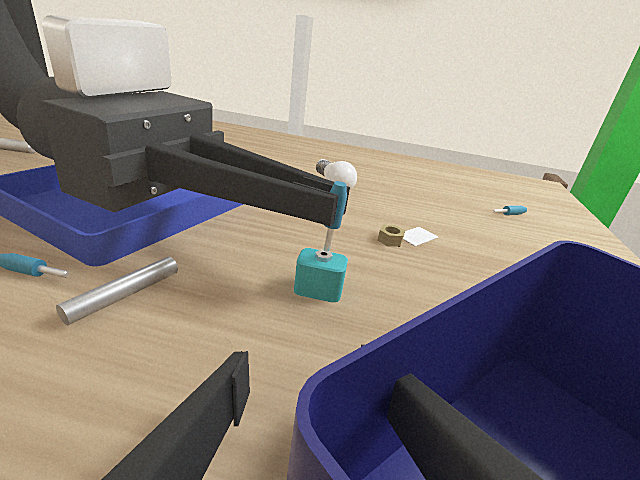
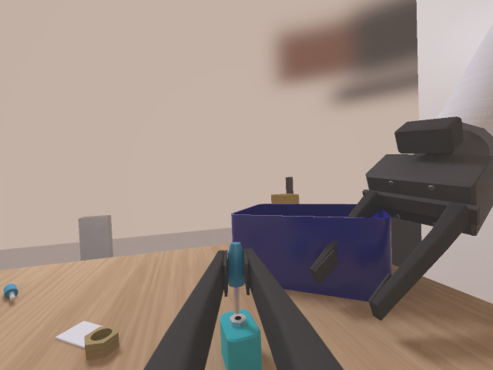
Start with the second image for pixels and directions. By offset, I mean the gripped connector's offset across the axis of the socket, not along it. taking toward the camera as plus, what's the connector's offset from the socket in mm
-1 mm
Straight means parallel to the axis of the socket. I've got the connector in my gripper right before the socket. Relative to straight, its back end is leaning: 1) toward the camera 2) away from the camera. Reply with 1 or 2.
2
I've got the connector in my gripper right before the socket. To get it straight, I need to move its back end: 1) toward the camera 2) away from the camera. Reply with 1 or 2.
1
